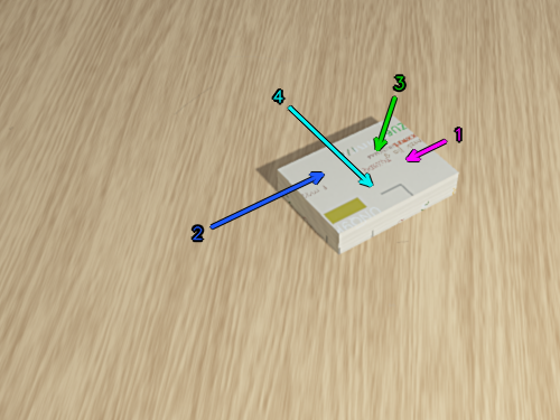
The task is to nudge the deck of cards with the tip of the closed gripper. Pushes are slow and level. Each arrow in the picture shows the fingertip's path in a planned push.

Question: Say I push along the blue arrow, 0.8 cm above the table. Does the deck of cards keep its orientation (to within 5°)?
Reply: No
